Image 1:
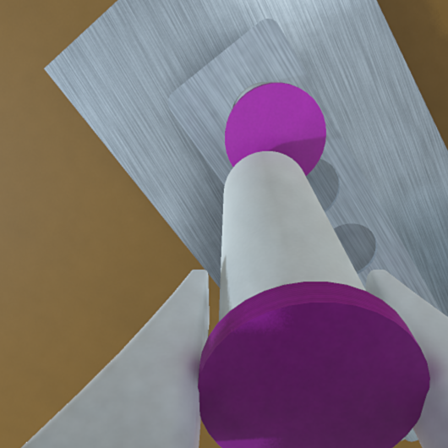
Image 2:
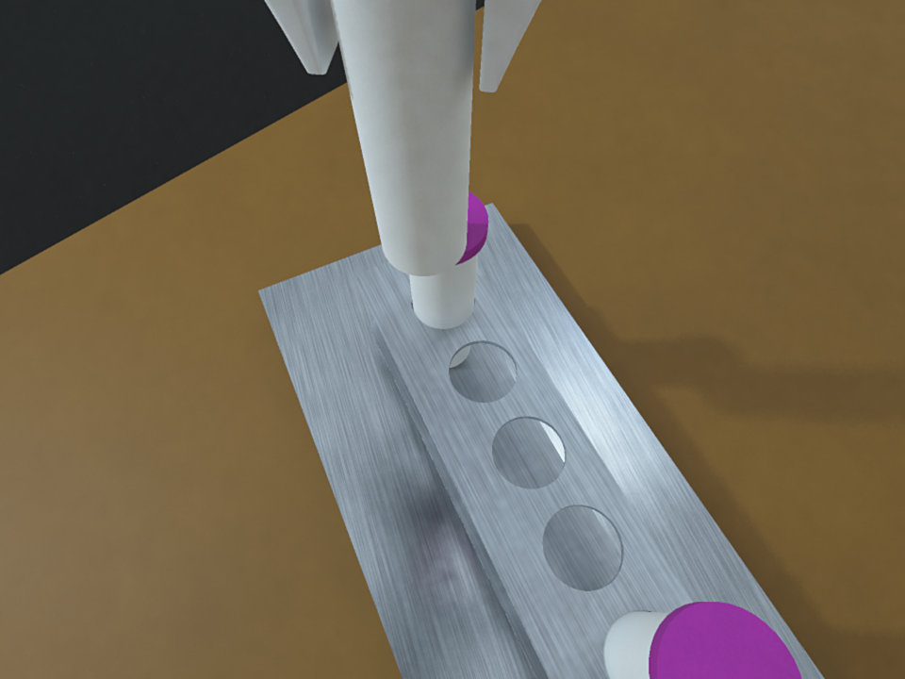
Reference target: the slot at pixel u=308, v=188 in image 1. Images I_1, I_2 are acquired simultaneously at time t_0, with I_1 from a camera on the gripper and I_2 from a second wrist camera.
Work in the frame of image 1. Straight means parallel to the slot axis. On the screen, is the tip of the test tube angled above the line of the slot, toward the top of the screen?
Yes
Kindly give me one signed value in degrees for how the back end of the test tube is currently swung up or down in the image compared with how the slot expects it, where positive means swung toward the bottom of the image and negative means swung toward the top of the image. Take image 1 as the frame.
+2°
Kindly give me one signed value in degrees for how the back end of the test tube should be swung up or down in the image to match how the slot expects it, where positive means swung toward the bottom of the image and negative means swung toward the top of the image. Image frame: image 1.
-2°
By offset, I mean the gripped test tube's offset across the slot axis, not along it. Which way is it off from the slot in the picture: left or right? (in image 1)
Left
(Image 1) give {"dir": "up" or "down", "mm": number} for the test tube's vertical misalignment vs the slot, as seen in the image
{"dir": "up", "mm": 13.7}
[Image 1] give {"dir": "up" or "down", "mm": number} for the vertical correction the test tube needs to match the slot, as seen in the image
{"dir": "down", "mm": 13.7}
